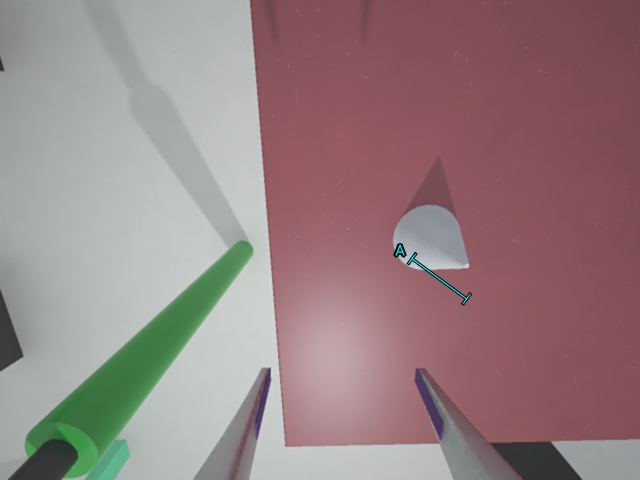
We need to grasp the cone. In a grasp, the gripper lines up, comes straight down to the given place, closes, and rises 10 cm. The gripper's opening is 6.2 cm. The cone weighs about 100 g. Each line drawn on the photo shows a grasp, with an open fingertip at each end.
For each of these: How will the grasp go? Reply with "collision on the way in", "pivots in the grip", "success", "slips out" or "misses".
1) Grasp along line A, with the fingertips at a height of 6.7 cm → misses
